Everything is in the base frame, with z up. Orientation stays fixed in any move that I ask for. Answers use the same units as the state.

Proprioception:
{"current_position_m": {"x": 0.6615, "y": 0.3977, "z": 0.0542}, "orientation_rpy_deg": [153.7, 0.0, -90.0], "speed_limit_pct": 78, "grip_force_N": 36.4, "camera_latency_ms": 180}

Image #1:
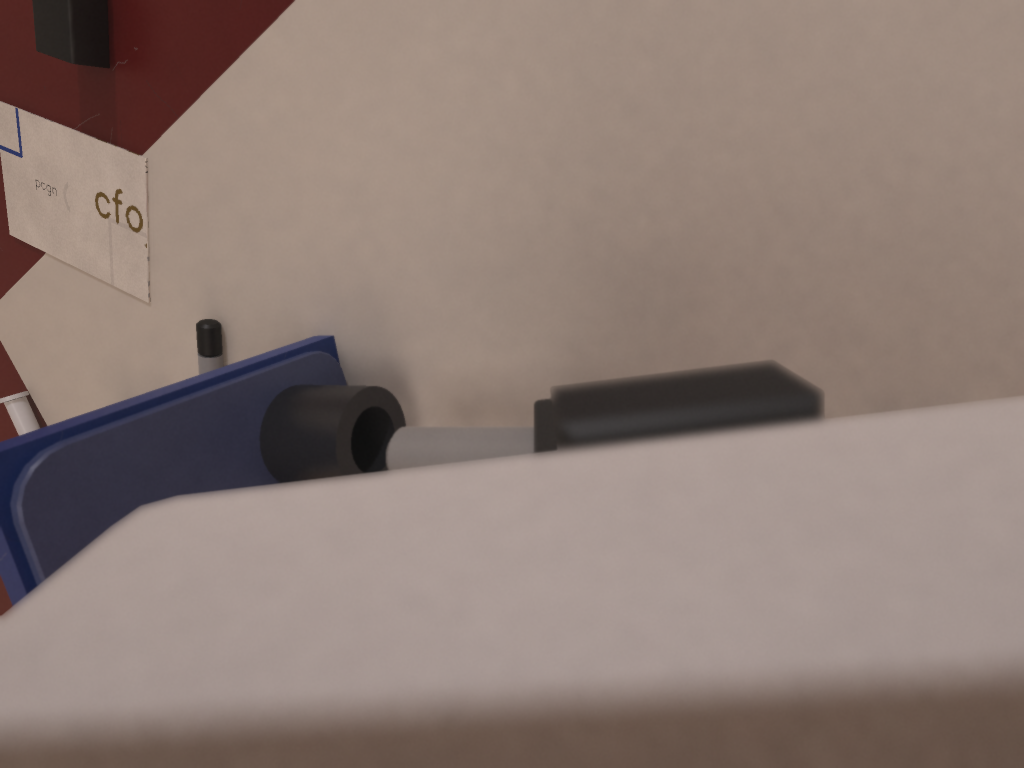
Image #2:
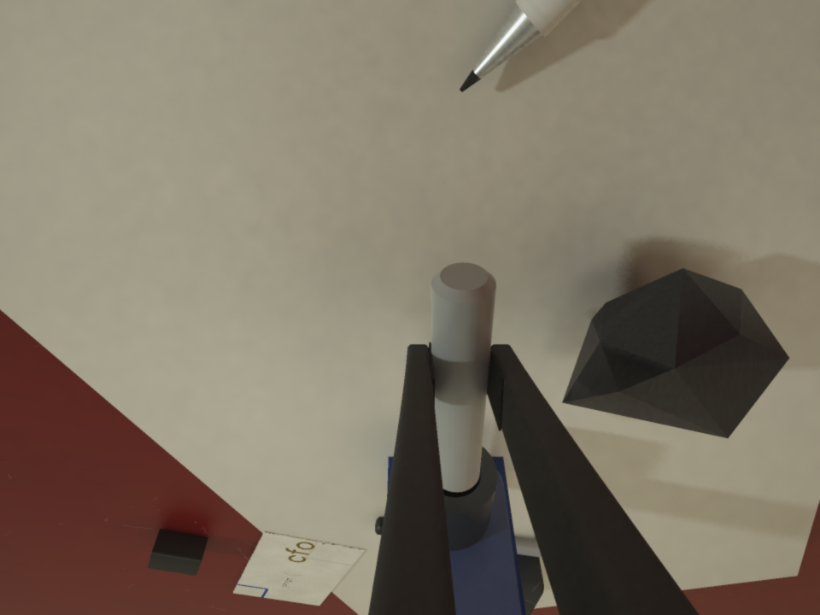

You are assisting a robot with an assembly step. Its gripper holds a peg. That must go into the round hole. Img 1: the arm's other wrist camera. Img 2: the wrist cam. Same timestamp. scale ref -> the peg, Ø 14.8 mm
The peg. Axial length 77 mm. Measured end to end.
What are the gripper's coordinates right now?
{"x": 0.6615, "y": 0.3977, "z": 0.0542}

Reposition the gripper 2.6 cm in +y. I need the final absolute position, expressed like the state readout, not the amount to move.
{"x": 0.6615, "y": 0.4237, "z": 0.0542}
